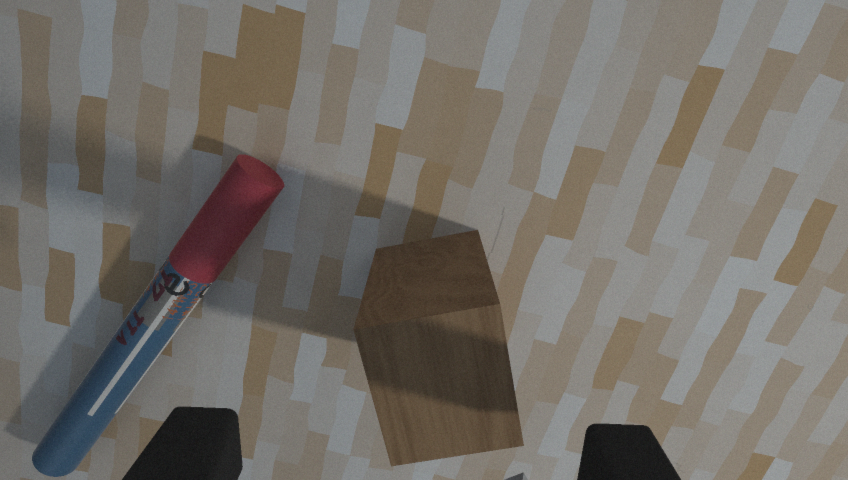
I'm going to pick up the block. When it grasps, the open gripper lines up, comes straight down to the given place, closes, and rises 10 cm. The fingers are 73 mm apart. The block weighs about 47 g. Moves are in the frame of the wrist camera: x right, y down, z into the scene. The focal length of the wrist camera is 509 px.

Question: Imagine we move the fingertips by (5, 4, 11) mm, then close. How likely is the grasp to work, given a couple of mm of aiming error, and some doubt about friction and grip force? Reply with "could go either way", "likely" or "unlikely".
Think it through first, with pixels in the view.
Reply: Open fingertips: (280, 438) and (587, 451)
Their height above the table: 63 mm
Way in: clear.
Between the pads: nothing. They close 8 mm short of it.
Answer: unlikely
